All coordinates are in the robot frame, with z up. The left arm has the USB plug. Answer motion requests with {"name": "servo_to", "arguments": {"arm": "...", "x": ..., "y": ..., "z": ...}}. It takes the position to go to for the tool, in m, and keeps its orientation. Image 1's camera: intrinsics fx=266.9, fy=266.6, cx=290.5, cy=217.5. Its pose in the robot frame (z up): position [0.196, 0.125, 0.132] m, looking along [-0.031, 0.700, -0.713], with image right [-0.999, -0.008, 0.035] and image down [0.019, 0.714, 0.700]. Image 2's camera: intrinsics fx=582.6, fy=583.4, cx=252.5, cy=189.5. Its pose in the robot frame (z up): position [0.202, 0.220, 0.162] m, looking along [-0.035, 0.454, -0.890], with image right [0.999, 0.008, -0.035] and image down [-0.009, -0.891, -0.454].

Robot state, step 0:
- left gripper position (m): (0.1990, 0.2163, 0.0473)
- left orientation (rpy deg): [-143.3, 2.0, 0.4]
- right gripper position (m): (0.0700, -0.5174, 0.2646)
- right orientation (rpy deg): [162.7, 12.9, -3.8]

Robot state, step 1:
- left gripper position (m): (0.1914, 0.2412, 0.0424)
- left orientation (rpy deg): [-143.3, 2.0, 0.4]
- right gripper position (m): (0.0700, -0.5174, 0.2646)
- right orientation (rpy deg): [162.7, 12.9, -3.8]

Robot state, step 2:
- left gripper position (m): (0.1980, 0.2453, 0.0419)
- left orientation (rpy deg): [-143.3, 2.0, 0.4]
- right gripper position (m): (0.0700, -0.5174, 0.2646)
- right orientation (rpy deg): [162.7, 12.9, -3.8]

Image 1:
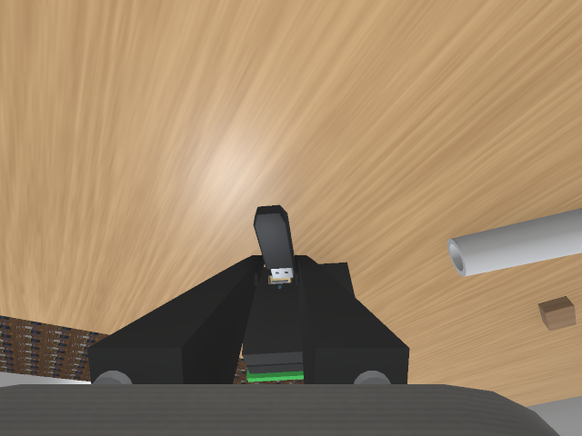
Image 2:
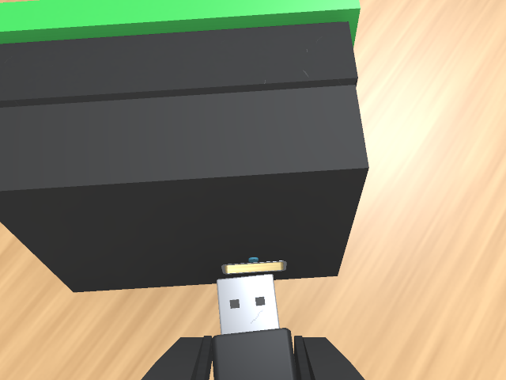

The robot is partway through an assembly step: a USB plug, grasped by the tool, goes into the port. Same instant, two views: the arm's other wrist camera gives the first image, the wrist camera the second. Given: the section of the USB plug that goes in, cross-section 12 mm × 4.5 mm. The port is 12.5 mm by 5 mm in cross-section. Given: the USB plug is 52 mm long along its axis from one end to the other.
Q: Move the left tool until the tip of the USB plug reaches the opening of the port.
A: {"name": "servo_to", "arguments": {"arm": "left", "x": 0.2001, "y": 0.2475, "z": 0.0433}}
